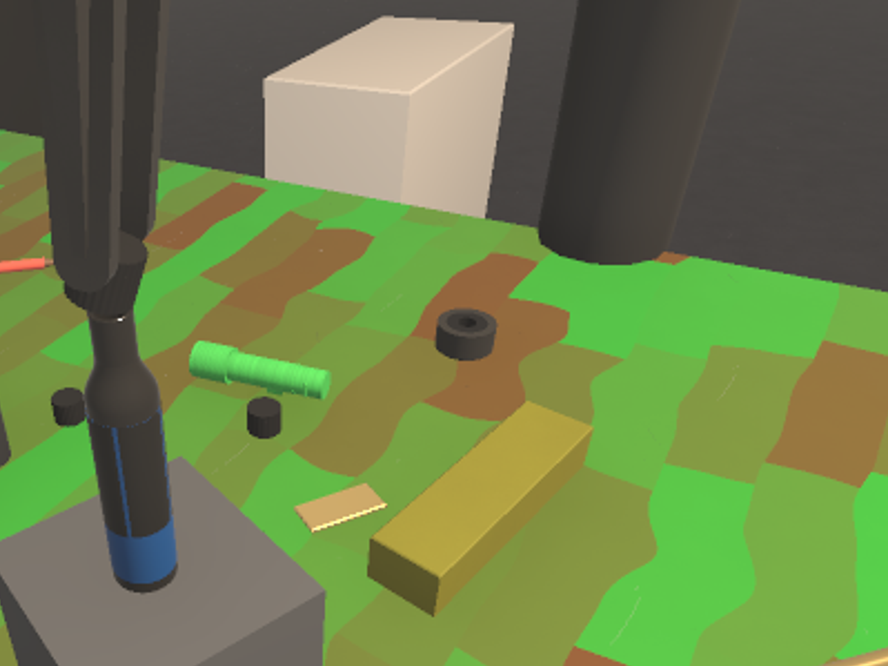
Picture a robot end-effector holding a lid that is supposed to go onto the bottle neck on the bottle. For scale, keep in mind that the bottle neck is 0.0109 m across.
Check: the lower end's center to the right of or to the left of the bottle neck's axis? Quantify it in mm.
Left, 2.1 mm
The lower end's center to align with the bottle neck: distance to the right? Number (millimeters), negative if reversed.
2.1
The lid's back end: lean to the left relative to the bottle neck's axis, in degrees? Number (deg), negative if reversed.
-19
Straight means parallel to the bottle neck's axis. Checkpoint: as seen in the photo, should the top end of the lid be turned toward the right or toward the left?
left
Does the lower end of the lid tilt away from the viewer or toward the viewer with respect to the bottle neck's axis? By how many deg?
Away, 4°
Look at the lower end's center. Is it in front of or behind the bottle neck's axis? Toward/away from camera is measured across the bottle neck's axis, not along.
In front
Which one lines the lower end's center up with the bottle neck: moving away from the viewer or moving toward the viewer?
Away
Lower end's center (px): (98, 294)
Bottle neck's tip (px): (110, 309)
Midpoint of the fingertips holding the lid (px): (106, 263)
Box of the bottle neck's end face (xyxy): [86, 298, 133, 321]
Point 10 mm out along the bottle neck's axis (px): (104, 271)
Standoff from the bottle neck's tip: 6.4 mm
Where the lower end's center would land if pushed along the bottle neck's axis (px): (102, 319)
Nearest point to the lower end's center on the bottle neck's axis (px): (106, 285)
